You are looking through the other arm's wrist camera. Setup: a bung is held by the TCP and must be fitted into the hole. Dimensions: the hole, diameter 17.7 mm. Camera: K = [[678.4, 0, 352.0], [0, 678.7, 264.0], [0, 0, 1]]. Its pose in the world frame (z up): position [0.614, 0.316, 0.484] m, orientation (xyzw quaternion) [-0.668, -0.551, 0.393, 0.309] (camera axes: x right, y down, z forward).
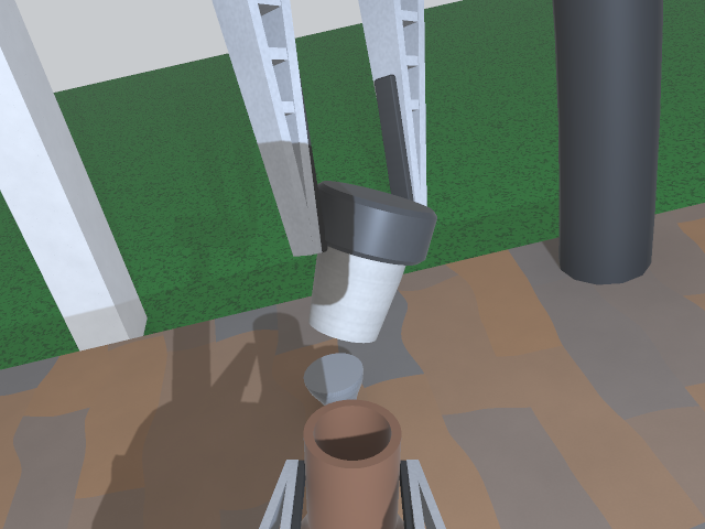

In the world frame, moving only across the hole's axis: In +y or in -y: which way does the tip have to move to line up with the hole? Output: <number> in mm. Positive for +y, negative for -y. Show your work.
Move right ≈ 2.0 mm, along [0.08, 0.98, -0.19]
Move away from the camera ≈ 4.5 mm, along [-1.00, 0.07, -0.02]
y: 2.0 × 0.98 + 4.5 × 0.07 = 2.3 mm
Final answer: +2.3
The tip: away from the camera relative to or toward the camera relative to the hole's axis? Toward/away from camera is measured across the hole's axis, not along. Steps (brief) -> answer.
Tip at (342, 328), hole at (352, 431)
Gap along the axis ≈ 31.4 mm
Pushed straight in, it lands at (343, 446)
Its miss has a component of 14.2 px toward the camera
Scale that way ≈ 3.18 px/mm
Offset = 14.2 / 3.18 = 4.5 mm
Final answer: Toward
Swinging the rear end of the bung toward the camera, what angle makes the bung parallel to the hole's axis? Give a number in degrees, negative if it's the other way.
+17
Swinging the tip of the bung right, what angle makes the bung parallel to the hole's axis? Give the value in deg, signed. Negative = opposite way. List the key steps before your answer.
Tip at (342, 328)
20 mm back along its center line: (368, 232)
If it were straight, that would be at (342, 238)
The difference has a component of 26.9 px right
At about 5.31 px/mm, that's 26.9 / 5.31 = 5.1 mm
Its rear end leans asin(5.1 / 20) = 15° that way, so its tip points left
Final answer: +15
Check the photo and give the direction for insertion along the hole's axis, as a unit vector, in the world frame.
[0.01, -0.19, -0.98]
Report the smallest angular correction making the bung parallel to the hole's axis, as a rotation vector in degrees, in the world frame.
[16, 15, -3]
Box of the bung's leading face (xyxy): [308, 315, 376, 342]
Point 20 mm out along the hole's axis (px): (352, 360)
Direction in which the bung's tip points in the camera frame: [-0.25, 0.95, 0.21]
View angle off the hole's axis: 47°
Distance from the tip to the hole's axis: 4.9 mm
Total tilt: 22°
